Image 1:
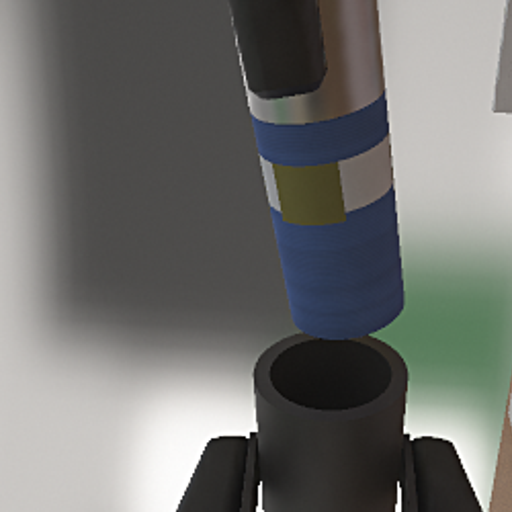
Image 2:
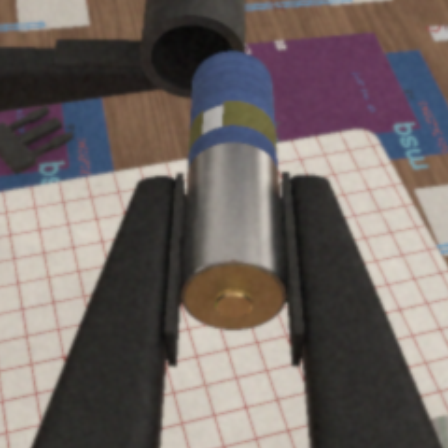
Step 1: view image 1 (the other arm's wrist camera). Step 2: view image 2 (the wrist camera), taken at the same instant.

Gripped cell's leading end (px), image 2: (232, 85)
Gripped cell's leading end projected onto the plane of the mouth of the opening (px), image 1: (347, 339)
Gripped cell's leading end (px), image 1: (348, 309)
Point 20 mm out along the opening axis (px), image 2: (188, 139)
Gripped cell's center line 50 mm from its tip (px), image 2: (233, 299)
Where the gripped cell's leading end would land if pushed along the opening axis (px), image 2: (232, 68)
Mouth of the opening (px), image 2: (192, 59)
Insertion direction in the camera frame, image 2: [0.02, -0.81, 0.59]
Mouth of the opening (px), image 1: (330, 372)
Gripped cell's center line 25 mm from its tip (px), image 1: (318, 104)
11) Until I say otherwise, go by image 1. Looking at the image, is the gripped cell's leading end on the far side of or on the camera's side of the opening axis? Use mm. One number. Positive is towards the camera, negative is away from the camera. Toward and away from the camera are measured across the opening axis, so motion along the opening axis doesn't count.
-7.2
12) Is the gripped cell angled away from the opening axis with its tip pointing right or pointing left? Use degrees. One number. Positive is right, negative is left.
9
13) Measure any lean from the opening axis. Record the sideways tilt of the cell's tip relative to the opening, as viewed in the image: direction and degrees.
Right, 9°
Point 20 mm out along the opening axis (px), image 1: (332, 218)
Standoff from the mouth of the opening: 4.5 mm
